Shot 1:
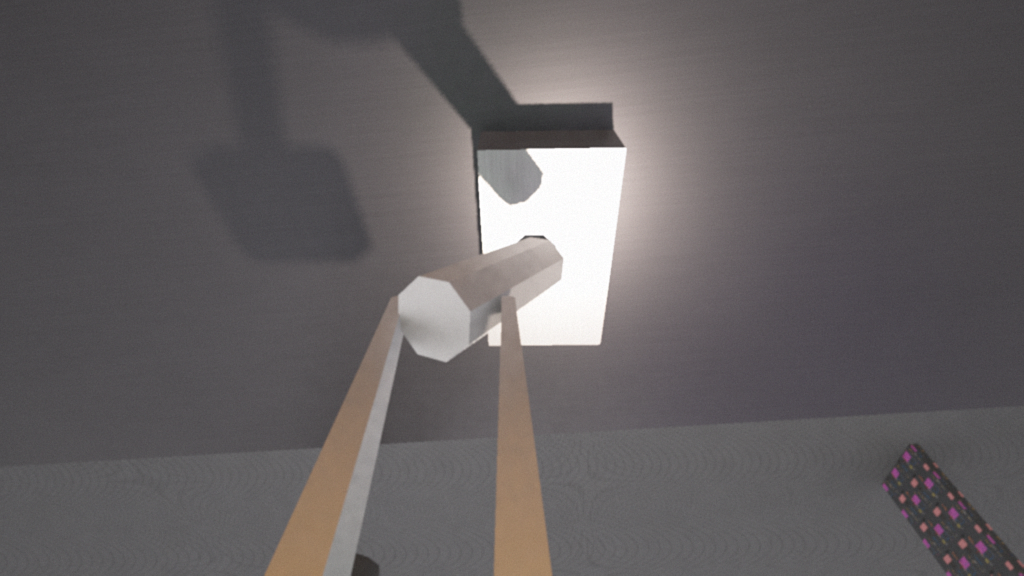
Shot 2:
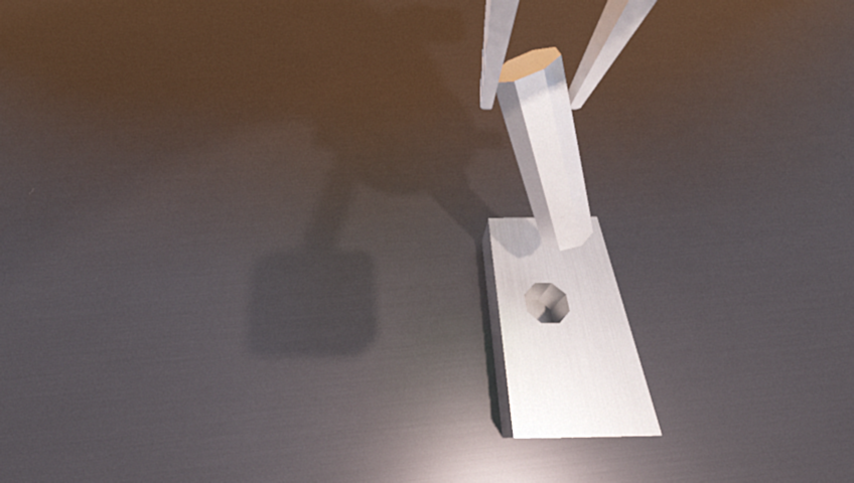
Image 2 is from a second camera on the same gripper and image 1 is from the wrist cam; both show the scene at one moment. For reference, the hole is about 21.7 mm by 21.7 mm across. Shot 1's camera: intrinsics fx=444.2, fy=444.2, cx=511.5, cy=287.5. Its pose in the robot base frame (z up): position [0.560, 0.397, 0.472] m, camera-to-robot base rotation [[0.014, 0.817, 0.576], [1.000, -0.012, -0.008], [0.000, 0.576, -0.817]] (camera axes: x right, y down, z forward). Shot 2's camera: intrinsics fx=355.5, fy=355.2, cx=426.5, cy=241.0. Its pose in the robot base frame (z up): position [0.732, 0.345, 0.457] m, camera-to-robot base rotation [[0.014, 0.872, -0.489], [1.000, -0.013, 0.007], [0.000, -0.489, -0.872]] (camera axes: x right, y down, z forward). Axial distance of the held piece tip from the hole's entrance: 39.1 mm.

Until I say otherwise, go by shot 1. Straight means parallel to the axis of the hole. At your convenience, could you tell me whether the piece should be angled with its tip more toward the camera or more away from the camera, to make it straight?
Toward
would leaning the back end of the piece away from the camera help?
yes
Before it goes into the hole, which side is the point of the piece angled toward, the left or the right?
It's angled toward the right.
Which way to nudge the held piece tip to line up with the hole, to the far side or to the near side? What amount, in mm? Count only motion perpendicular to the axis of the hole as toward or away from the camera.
Far side, 18.4 mm
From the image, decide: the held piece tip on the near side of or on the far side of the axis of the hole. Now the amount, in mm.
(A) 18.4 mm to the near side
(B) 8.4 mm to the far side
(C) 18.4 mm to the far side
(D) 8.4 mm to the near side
A
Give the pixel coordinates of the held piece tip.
(538, 264)
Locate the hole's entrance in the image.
(533, 254)
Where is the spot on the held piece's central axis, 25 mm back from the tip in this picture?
(512, 278)
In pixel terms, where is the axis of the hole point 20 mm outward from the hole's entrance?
(535, 276)
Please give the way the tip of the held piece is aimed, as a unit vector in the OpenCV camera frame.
[0.40, -0.23, 0.89]
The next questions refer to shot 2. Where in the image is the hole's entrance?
(546, 302)
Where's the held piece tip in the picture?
(565, 232)
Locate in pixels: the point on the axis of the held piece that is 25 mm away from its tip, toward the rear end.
(554, 186)
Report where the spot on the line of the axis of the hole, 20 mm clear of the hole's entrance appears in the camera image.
(559, 287)
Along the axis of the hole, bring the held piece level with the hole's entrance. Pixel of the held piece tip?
(540, 269)
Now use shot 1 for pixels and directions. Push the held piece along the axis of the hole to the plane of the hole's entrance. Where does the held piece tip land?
(533, 220)
